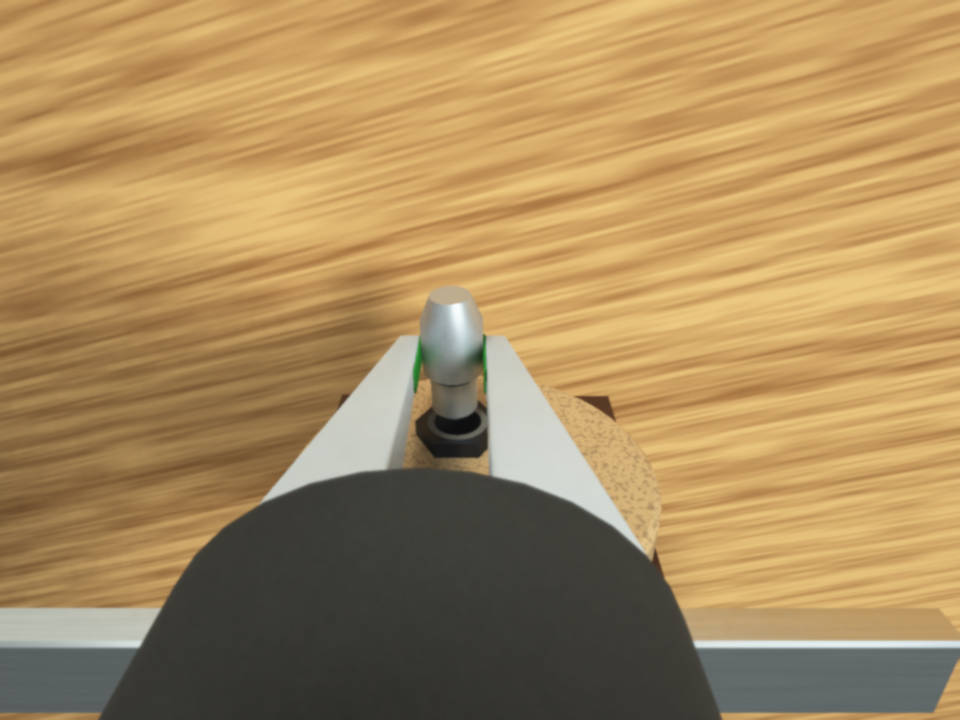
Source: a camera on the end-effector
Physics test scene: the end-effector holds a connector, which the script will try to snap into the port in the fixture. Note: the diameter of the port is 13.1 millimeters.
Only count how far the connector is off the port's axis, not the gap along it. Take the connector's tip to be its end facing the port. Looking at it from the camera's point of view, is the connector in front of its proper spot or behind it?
behind

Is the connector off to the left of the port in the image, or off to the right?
It's off to the left.

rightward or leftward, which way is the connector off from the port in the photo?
leftward

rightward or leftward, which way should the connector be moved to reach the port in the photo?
rightward

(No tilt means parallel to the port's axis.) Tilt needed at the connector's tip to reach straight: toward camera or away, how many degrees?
Toward, 2.3°

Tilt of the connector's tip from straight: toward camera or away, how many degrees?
Away, 2.3°

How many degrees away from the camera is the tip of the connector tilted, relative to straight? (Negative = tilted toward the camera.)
2.3°
